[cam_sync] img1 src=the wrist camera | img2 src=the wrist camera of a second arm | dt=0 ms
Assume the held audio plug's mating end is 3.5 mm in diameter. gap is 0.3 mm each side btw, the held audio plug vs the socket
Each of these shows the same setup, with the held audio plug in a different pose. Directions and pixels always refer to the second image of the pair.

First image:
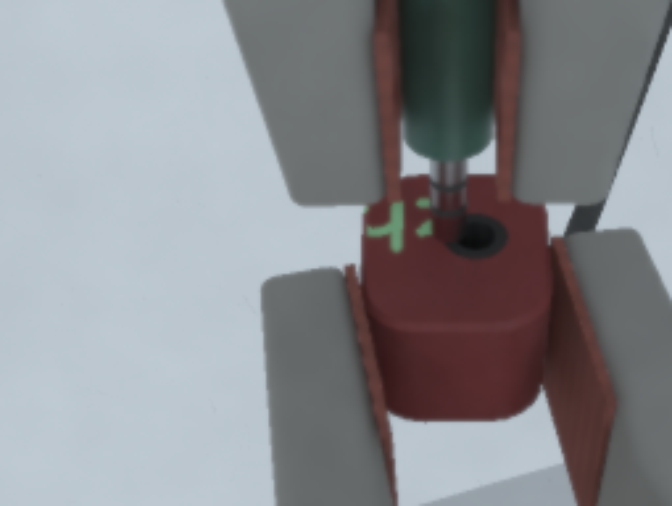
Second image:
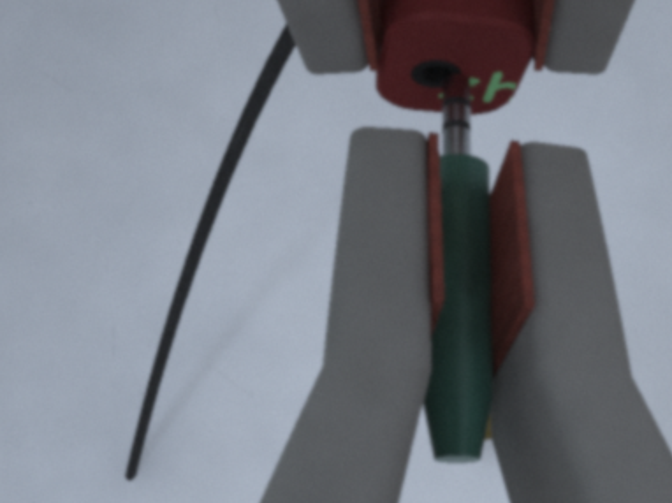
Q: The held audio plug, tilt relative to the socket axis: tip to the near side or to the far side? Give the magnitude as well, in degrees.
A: 0 degrees
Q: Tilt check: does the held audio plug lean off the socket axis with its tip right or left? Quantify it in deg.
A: 0 degrees
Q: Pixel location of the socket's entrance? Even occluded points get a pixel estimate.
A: [436, 74]
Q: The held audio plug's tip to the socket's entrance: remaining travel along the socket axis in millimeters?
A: 0.3 mm

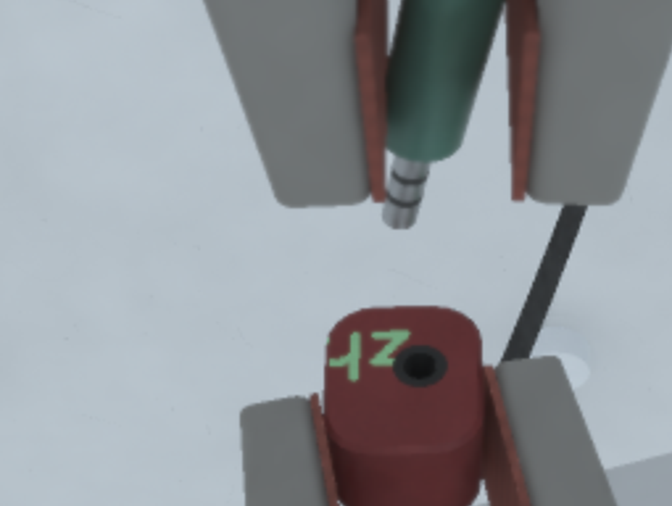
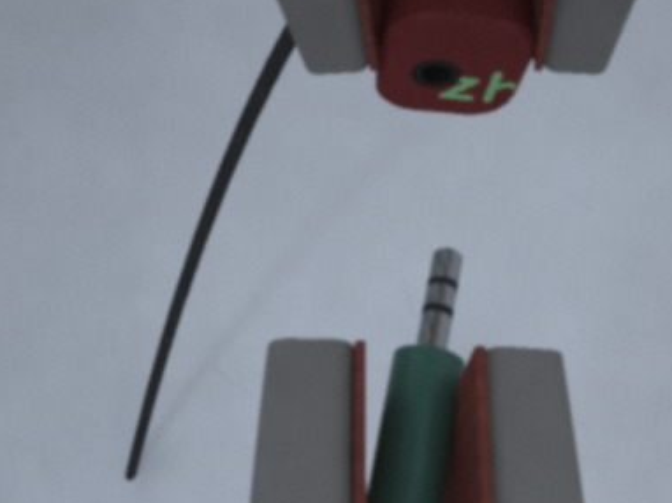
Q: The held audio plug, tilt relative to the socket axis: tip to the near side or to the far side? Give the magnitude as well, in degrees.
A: 8 degrees to the far side
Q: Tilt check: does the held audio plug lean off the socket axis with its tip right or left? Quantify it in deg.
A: 9 degrees right
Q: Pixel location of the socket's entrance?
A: [436, 74]
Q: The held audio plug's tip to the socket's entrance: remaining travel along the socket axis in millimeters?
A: 26.0 mm

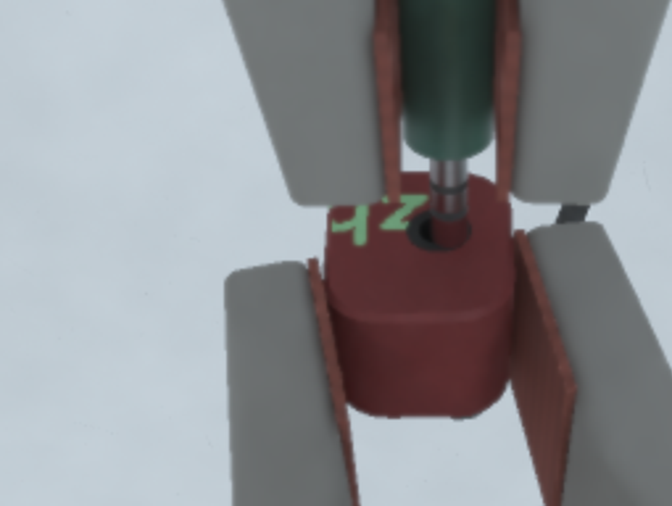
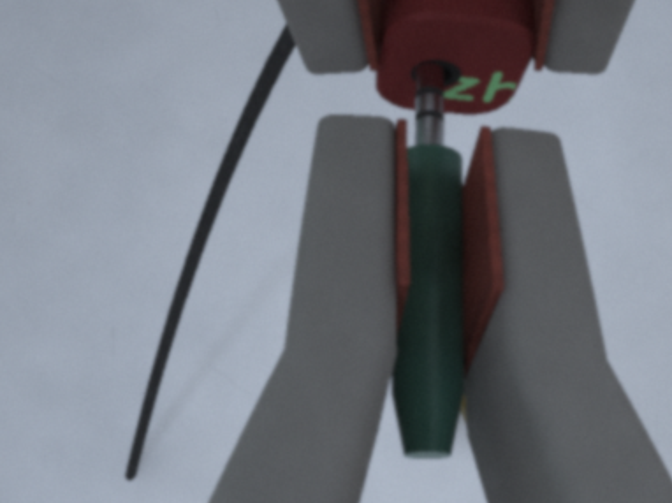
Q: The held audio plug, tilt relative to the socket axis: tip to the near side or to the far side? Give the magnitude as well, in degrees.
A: 0 degrees
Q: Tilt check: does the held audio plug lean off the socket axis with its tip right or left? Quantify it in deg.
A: 0 degrees
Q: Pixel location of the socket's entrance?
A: [436, 74]
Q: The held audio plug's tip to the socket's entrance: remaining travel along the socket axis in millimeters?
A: 0.2 mm

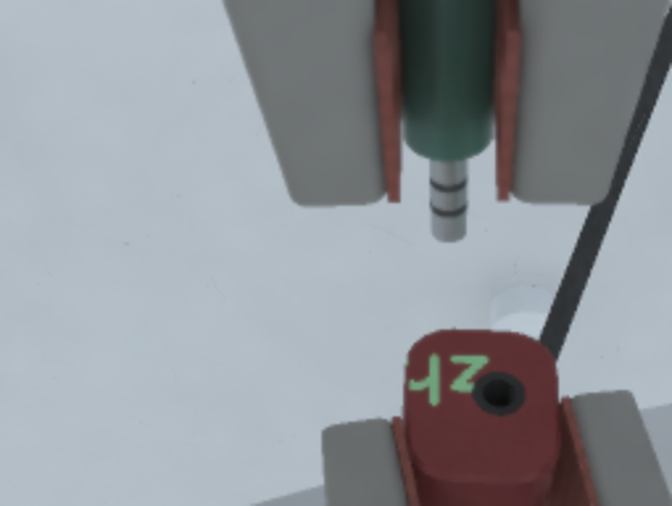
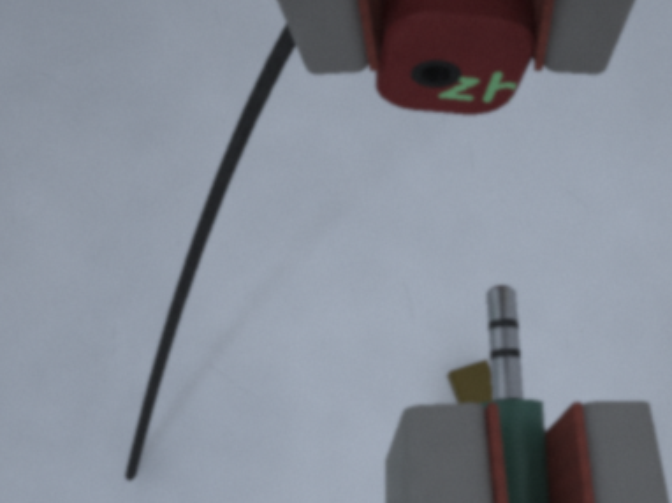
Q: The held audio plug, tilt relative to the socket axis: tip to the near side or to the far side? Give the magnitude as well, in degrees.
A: 4 degrees to the near side
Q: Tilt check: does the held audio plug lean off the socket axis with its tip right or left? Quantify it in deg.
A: 3 degrees left
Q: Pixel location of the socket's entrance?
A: [436, 74]
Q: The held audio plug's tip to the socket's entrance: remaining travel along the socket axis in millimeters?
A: 29.7 mm

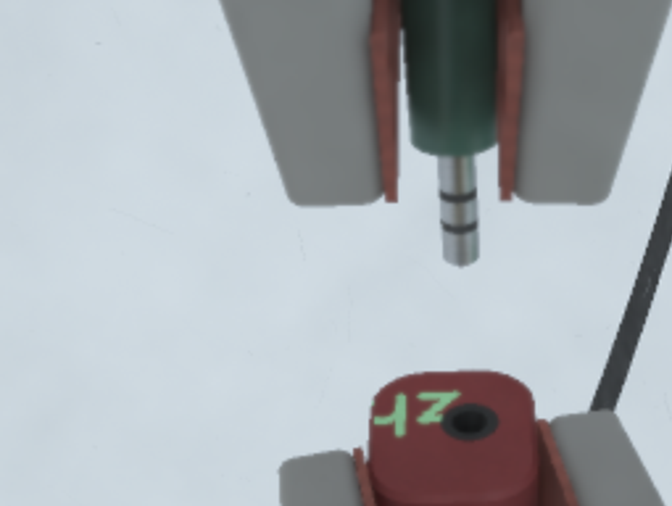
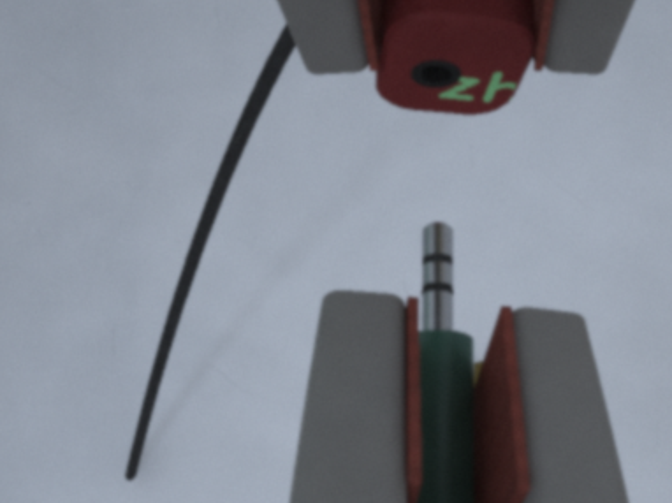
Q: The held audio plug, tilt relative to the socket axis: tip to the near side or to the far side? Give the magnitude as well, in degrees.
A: 0 degrees
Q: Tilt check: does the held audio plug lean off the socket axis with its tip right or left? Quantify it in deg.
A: 0 degrees
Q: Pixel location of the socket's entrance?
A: [436, 74]
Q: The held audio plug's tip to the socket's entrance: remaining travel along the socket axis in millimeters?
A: 23.4 mm
